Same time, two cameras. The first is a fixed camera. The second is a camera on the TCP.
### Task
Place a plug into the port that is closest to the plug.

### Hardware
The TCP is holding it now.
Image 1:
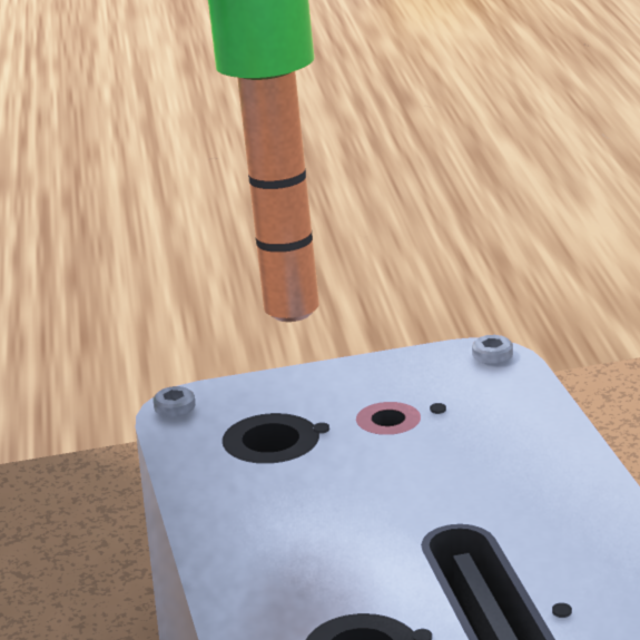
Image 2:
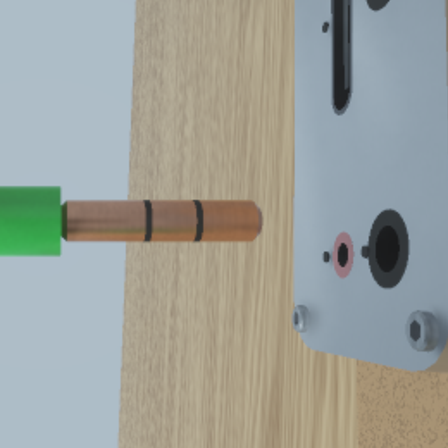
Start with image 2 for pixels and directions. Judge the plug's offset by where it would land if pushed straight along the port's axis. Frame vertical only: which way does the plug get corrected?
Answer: Toward the bottom
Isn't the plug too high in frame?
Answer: Yes
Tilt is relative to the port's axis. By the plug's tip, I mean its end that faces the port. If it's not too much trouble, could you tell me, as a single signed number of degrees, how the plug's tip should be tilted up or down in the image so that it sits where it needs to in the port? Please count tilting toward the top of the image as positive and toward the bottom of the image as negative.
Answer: -2°
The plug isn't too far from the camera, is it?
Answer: Yes, it is.
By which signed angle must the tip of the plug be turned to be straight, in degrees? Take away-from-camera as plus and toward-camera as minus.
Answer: -2°
